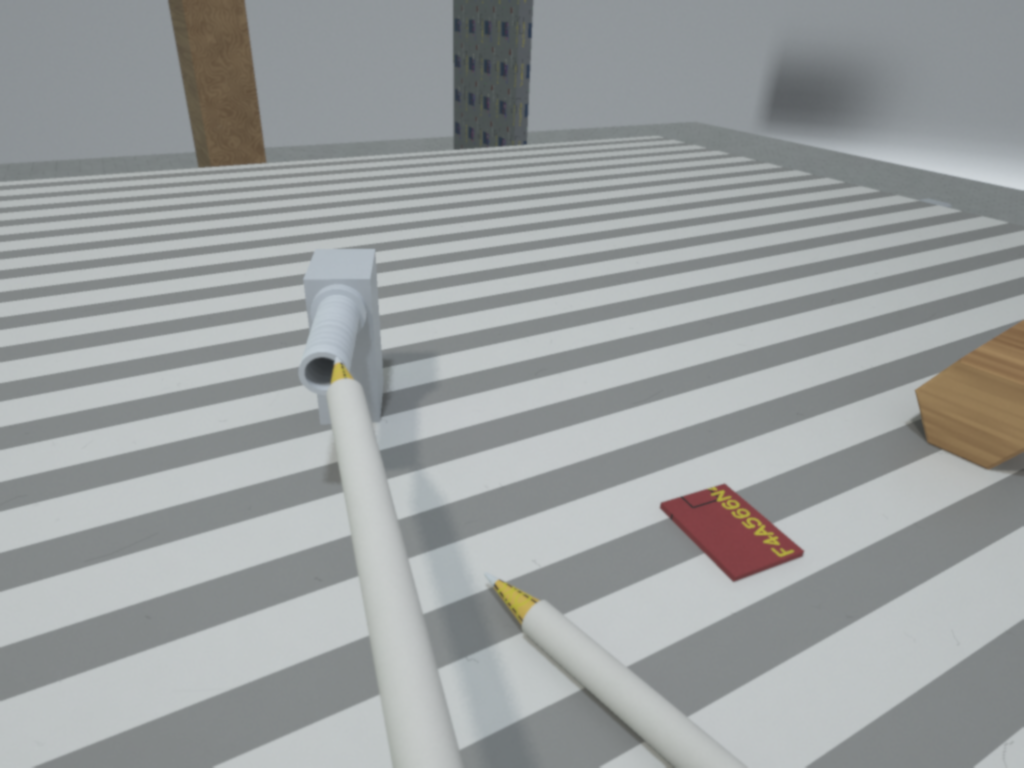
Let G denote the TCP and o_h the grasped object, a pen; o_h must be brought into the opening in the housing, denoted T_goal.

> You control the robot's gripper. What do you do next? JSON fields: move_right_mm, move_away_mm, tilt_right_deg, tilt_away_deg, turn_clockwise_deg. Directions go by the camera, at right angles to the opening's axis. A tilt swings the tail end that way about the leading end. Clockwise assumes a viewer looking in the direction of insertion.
{"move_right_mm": -2.4, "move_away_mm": 5.5, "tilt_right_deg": -12, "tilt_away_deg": 1, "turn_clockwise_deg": 0}
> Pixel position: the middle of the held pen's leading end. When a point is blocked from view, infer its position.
(337, 358)
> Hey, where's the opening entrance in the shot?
(323, 373)
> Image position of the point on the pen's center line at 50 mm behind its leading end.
(364, 480)
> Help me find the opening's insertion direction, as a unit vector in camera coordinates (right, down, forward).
[-0.11, -0.48, 0.87]
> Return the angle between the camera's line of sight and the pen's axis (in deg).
30 degrees
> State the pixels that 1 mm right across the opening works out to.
4.0
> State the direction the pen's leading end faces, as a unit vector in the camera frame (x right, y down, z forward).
[-0.30, -0.51, 0.81]
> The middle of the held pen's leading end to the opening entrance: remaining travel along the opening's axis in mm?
0.2 mm
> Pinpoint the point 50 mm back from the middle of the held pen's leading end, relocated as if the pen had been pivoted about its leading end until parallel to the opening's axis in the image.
(310, 476)
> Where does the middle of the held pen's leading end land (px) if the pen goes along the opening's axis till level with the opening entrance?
(337, 357)
